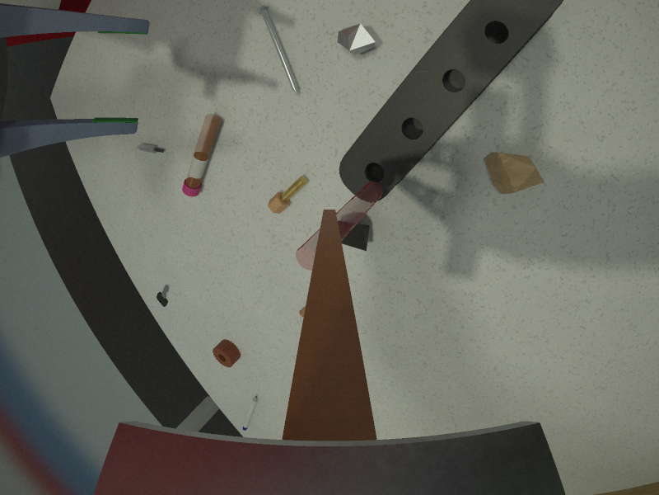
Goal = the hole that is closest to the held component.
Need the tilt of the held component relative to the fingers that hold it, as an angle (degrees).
27
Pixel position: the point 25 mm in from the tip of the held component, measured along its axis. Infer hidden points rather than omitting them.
(356, 208)
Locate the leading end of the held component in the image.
(374, 189)
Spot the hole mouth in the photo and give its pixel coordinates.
(374, 172)
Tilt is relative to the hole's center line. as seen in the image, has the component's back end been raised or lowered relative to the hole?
it's been lowered.
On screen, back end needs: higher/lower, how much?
Higher, 4°
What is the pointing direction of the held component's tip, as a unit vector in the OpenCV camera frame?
[0.45, -0.49, 0.75]
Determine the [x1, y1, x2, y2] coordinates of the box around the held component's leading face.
[366, 181, 382, 197]
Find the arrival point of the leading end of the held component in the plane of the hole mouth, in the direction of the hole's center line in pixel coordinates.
(388, 178)
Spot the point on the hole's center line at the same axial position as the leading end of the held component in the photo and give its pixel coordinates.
(359, 183)
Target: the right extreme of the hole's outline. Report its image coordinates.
(384, 174)
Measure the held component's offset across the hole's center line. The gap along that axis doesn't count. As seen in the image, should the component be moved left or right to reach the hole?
Left
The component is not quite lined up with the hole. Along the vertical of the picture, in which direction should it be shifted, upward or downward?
Upward
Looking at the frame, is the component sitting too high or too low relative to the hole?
Too low
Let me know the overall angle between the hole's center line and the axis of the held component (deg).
4
